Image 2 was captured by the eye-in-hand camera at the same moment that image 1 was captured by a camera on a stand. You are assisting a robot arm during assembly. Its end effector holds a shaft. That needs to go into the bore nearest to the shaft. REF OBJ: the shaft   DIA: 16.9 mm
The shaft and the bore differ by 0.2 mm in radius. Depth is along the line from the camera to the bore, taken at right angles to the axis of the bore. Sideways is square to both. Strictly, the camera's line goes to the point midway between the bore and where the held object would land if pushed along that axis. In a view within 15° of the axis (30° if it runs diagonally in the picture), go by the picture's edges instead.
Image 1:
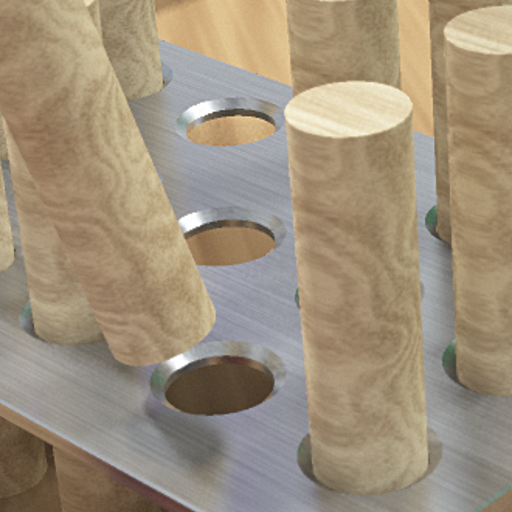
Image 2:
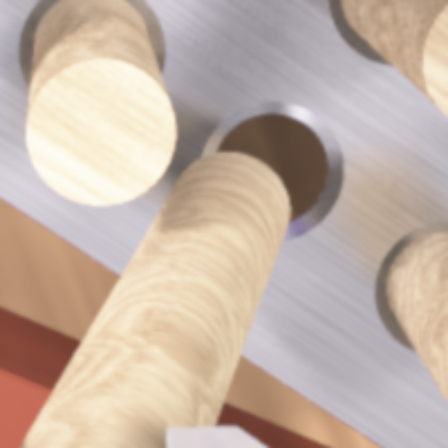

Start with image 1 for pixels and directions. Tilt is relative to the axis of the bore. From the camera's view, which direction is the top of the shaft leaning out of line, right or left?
Left
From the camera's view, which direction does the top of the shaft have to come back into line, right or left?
Right
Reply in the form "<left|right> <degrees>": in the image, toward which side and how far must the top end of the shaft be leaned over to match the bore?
right 15
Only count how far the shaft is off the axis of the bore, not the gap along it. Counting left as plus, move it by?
-8 mm
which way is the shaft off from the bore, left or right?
left
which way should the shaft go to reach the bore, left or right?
right
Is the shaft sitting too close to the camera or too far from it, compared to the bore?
Too close
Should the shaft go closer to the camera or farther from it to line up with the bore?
Farther
